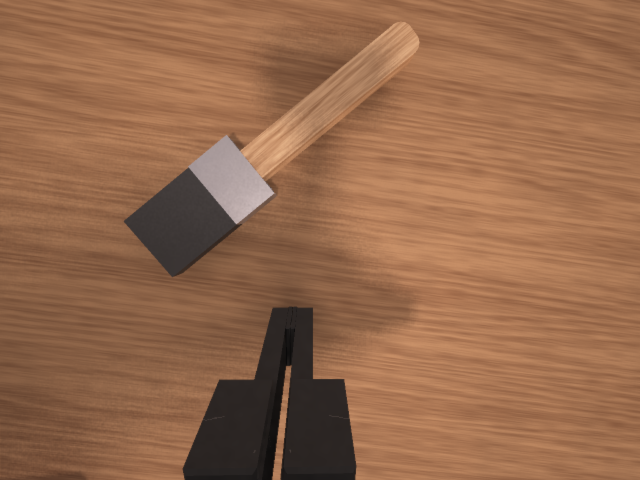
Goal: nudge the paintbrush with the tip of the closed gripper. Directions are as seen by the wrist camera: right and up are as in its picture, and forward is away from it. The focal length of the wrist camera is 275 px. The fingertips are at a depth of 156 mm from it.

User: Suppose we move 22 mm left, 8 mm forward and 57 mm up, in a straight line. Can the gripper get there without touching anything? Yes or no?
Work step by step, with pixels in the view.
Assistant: Path of the gripper's tip: [293, 323] to [258, 224]
Height above the table: 7 mm to -5 mm
After 24 mm, a finger hits the table at [276, 300].
Answer: No

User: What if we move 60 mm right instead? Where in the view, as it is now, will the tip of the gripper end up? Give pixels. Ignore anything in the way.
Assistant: [399, 323]

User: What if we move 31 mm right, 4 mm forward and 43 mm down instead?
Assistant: [346, 395]
